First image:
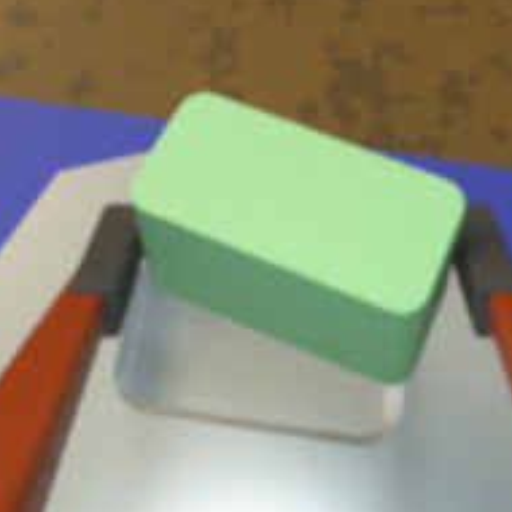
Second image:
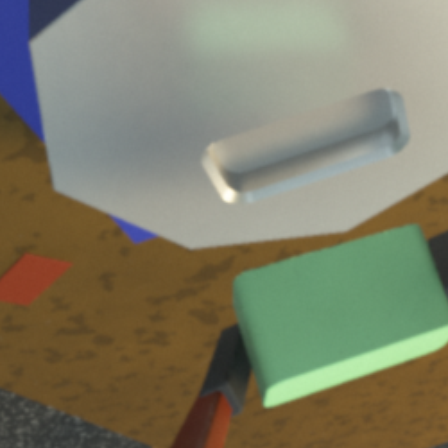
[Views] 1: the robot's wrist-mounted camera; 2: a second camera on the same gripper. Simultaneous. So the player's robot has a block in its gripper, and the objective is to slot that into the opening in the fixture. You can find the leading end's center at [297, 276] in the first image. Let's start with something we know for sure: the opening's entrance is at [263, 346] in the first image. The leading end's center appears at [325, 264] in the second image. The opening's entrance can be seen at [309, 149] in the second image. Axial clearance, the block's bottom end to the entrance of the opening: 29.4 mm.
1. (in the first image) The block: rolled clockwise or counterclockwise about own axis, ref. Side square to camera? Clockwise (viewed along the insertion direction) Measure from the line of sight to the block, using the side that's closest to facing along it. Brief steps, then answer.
Across its leading end, its midline runs from [172, 225] to [430, 330]
Square to the camera, that would run from [155, 276] to [438, 275]
So it's rolled about 24° clockwise
=> clockwise
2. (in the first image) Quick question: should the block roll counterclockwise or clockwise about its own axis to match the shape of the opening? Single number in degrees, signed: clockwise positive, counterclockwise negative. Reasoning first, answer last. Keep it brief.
Across its leading end, its midline runs from [172, 225] to [430, 330]
Matched to the opening, that would run from [158, 259] to [438, 293]
So it's rolled about 16° clockwise
=> -16
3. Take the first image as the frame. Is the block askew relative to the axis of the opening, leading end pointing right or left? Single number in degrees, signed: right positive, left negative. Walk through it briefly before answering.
Leading end at [297, 276]
20 mm back along its center line: [297, 210]
If it were straight, that would be at [302, 234]
The difference has a component of 5.7 px left
At about 7.06 px/mm, that's 5.7 / 7.06 = 0.8 mm
Its rear end leans asin(0.8 / 20) = 2° that way, so its leading end points right
=> +2
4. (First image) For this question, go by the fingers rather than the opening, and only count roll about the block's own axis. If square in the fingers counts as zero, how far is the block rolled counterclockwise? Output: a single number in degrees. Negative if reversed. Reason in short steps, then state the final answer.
Across its leading end, its midline runs from [172, 225] to [430, 330]
Square in the fingers, that would run from [155, 276] to [438, 275]
So it's rolled about 24° clockwise
=> -24
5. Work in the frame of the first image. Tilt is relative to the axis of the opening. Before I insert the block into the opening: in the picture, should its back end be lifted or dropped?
Dropped
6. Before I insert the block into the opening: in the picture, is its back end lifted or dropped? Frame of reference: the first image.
Lifted
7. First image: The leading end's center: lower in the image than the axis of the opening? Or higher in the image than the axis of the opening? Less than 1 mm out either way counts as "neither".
higher
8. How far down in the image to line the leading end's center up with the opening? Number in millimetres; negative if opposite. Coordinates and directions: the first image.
+4.1
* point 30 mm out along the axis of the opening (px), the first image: [266, 300]
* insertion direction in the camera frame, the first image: [-0.04, 0.49, 0.87]
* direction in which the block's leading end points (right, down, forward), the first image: [0.00, 0.64, 0.77]
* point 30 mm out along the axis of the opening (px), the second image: [339, 252]
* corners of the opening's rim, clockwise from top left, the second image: [203, 151], [392, 89], [404, 147], [234, 203]
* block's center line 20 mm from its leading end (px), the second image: [356, 346]
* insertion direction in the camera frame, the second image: [-0.25, -0.78, 0.58]
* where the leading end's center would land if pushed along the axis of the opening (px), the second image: [298, 165]
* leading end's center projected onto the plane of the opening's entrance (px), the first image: [290, 323]
